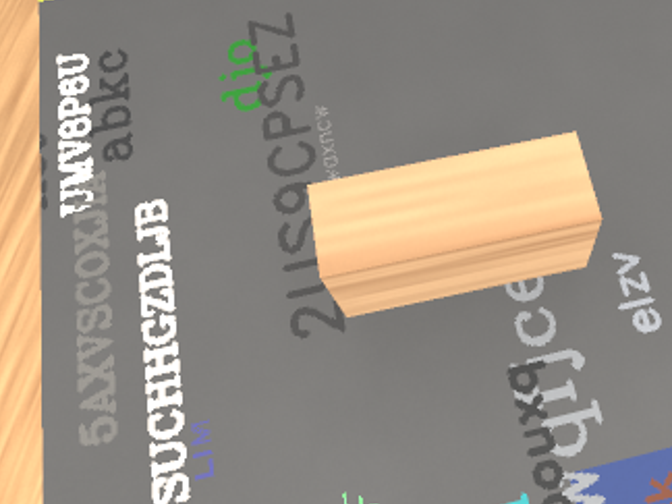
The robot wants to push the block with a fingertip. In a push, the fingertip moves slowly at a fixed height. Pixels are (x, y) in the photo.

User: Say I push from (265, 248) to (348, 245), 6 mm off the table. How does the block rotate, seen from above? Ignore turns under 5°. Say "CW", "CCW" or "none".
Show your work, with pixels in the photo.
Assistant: In the photo, it goes mostly right.
The center of mass is at (456, 228). Projected to the push's height, it's at (458, 243).
The push's line passes through the center of mass.
Pushing right, through the center of mass, slides it with almost no turn.
Answer: none
